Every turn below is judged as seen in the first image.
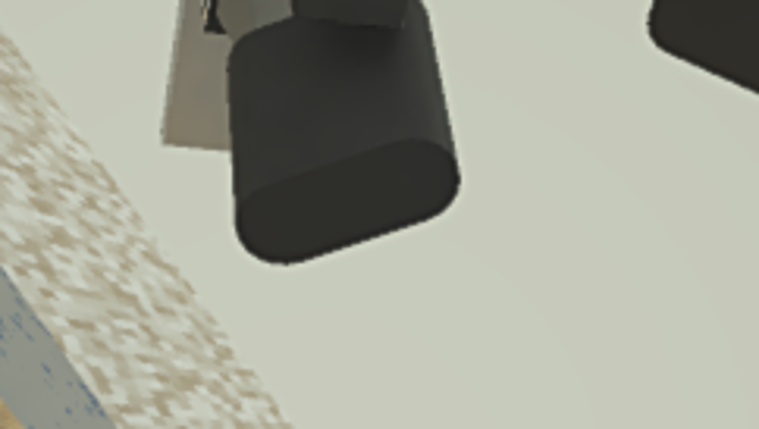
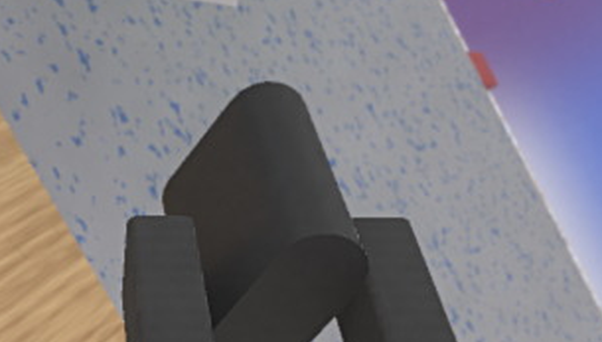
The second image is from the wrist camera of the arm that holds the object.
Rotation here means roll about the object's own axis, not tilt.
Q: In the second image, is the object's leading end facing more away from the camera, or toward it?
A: Away

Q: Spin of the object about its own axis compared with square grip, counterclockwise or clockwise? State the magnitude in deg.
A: Counterclockwise, 30 degrees
